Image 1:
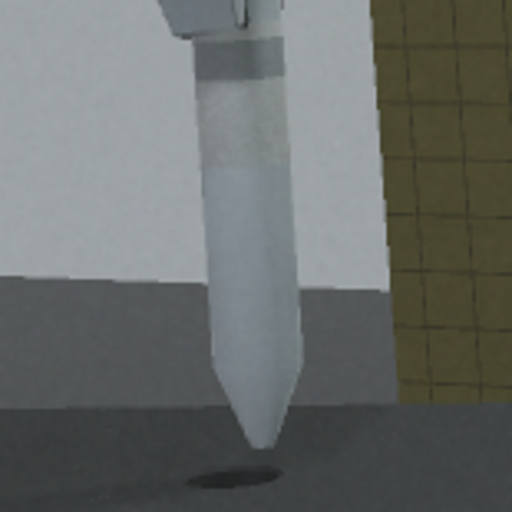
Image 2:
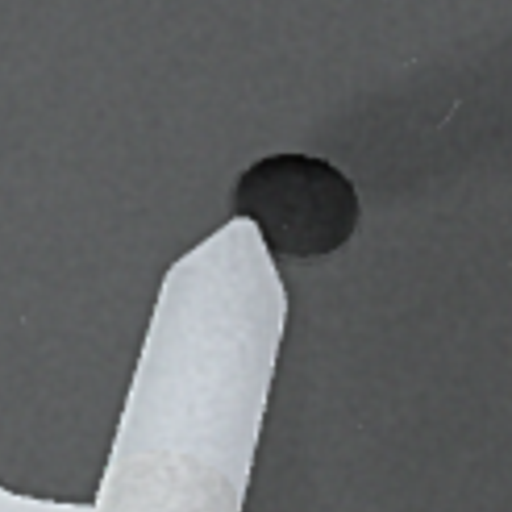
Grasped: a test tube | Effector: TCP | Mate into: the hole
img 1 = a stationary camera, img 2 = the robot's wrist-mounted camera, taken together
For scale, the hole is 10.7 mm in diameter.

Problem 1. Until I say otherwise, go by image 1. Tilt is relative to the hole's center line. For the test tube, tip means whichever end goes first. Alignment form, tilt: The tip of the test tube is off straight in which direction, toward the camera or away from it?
The tip is off straight by 2.4° toward the camera.
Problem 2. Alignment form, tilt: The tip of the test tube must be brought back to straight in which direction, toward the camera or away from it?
The tip must be brought back 2.4° away from the camera.
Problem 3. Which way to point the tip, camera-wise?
Away from the camera.
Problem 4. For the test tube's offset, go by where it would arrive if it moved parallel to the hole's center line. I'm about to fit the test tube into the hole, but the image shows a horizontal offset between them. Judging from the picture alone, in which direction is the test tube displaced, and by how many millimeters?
Right, 3.8 mm.
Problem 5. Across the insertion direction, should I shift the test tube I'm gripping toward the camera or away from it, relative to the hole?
I should shift it away from the camera.
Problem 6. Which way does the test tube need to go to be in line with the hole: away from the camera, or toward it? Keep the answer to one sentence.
It needs to go away from the camera.
